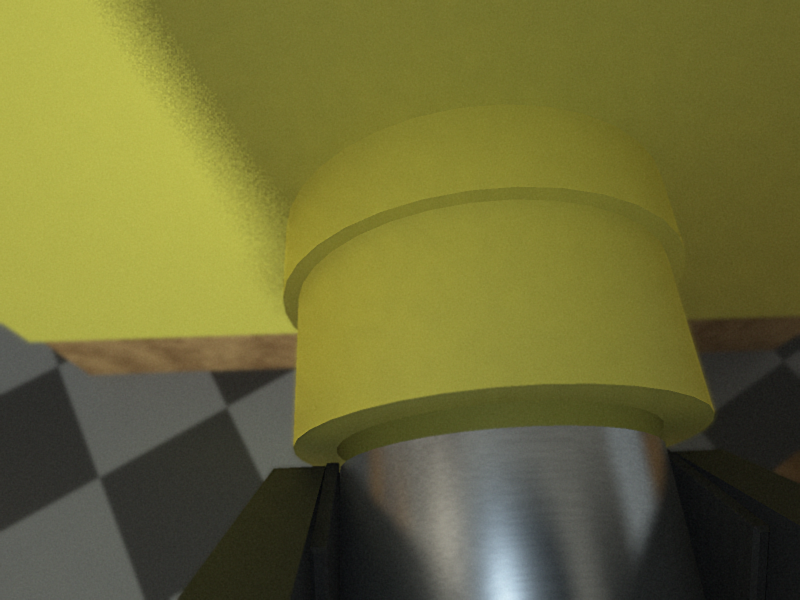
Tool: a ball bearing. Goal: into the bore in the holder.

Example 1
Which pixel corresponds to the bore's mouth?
[494, 446]

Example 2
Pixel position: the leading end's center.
[497, 464]

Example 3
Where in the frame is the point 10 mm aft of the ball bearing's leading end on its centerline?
[508, 556]

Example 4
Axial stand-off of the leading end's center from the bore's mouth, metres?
0.002 m

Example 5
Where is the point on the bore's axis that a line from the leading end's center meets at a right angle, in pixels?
[497, 464]

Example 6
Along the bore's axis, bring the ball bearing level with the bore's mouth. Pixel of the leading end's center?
[494, 446]

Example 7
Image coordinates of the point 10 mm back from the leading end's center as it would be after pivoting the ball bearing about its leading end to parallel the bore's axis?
[508, 556]

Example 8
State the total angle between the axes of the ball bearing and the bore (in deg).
0°
